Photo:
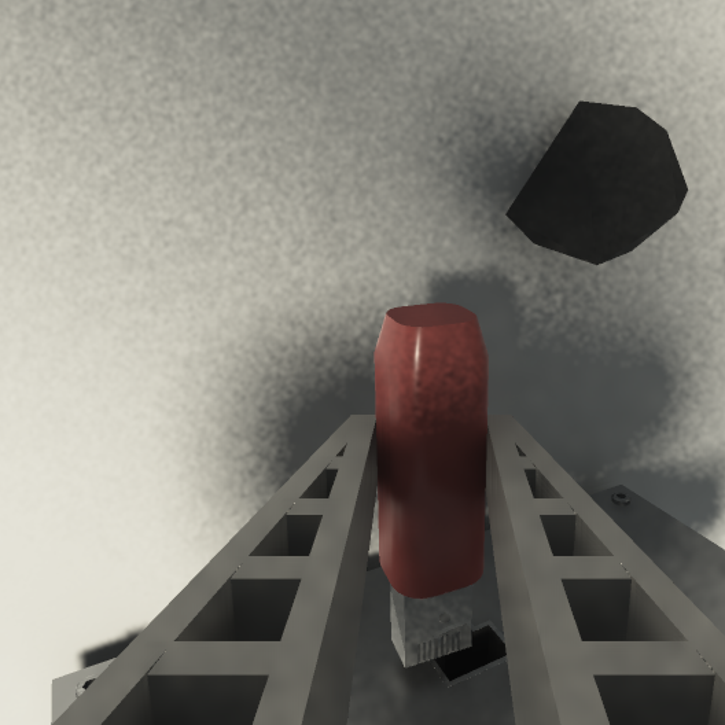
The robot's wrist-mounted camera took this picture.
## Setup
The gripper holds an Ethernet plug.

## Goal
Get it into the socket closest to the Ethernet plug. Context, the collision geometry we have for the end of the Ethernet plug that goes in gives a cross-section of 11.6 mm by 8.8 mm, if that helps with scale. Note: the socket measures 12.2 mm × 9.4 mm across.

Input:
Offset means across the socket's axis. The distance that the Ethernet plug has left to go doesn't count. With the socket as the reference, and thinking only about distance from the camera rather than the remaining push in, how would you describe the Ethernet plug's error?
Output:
Closer to the camera than the target
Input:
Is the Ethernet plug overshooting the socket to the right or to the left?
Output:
left
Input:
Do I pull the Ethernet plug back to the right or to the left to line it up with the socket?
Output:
right
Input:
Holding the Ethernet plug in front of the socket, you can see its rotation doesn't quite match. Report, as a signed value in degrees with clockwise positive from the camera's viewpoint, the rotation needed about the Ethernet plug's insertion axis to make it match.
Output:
-6 degrees
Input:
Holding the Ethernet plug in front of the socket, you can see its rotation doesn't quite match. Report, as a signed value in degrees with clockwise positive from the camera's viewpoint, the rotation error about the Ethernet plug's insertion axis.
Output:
+6 degrees
